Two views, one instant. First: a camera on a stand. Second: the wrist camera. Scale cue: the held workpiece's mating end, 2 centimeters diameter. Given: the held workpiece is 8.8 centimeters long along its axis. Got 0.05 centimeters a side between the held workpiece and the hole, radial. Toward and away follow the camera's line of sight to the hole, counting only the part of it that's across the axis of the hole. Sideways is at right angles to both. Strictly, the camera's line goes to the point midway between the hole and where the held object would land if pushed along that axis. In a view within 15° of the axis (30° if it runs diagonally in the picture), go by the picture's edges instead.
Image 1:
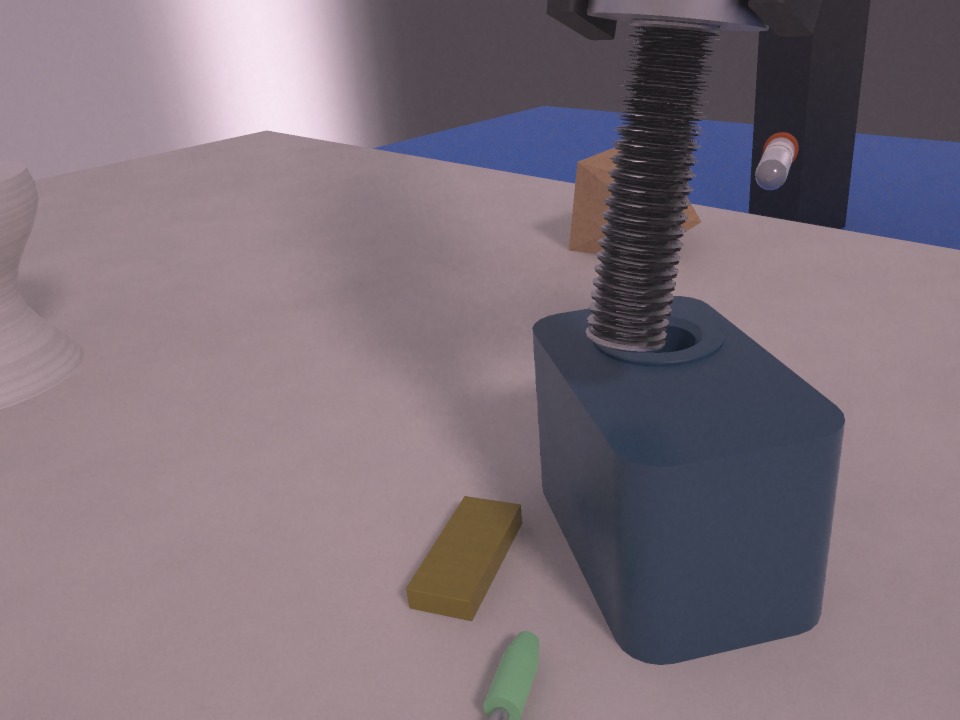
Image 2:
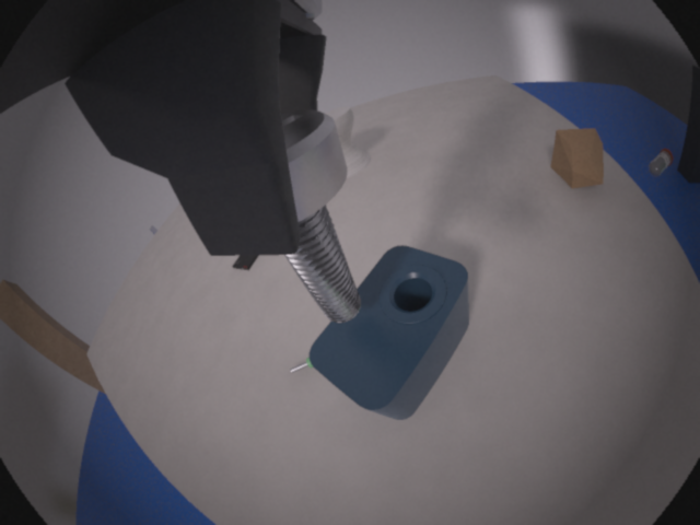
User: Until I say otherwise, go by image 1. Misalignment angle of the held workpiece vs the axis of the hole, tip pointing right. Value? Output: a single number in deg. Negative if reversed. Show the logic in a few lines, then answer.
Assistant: Tip at (624, 339)
50 mm back along its center line: (658, 127)
If it were straight, that would be at (622, 130)
The difference has a component of 36.1 px right
At about 4.65 px/mm, that's 36.1 / 4.65 = 7.8 mm
Its top leans asin(7.8 / 50) = 9° that way, so its tip points left
=> -9
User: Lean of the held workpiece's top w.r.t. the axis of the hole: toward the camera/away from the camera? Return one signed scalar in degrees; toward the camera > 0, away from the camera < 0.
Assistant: -7
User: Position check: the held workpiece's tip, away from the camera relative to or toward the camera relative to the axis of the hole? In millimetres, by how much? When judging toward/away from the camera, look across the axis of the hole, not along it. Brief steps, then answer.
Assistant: Image 1: tip at (624, 339), hole at (657, 333)
Image 2: tip at (342, 305), hole at (412, 291)
Let g be the gap along the axis, d the offset away from image 1's camera, and s the offset to the right in image 1
s ≈ -8.4 mm
In image 1 it looks -1.5 mm out along the axis: 0.91 g + 0.42 d + 0.01 s = -1.5
In image 2 it looks -34.3 mm across the axis (right is positive): 0.95 d + 0.32 s = -34.3
Solving: g = 13.8 mm, d = -33.3 mm
=> toward, 33.3 mm
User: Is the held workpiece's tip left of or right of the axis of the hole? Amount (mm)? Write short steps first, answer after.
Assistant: Tip at (624, 339), hole at (657, 333)
Gap along the axis ≈ 13.7 mm
Pushed straight in, it lands at (625, 389)
Its miss has a component of 32.2 px left
Scale that way ≈ 3.82 px/mm
Offset = 32.2 / 3.82 = 8.4 mm
=> left, 8.4 mm
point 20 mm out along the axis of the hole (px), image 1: (658, 266)
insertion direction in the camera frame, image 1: [0.09, 0.90, 0.44]
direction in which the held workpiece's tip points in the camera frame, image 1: [-0.09, 0.93, 0.35]
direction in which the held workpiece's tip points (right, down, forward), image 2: [0.21, 0.60, 0.77]
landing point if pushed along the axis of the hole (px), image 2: (352, 318)
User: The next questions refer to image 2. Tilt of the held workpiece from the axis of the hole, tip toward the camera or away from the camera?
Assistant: away
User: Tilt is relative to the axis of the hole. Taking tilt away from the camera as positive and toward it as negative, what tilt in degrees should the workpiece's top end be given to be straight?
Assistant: +8°
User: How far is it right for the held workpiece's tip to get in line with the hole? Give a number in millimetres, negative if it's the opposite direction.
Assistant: 34.0
